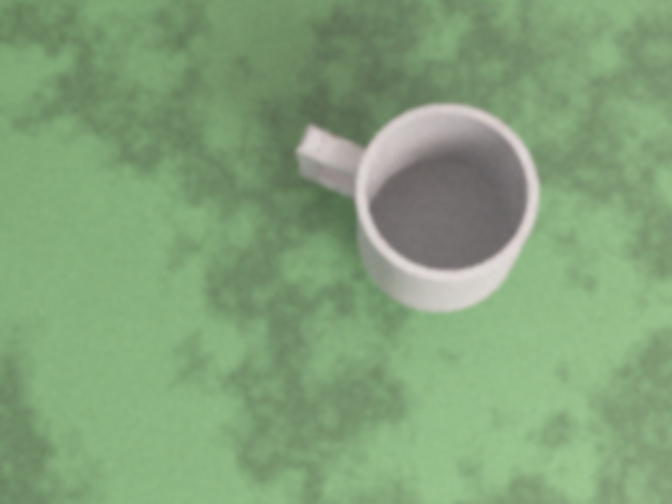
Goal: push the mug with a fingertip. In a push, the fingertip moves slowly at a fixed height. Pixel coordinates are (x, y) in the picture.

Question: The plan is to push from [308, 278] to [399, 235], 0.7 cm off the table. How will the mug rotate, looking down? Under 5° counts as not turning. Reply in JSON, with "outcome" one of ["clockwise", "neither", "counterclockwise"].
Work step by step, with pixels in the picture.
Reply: In the picture, it goes mostly right.
The center of mass is at [428, 210]. Projected to the push's height, it's at [425, 222].
The push's line passes through the center of mass.
Pushing right, through the center of mass, slides it with almost no turn.
Answer: {"outcome": "neither"}
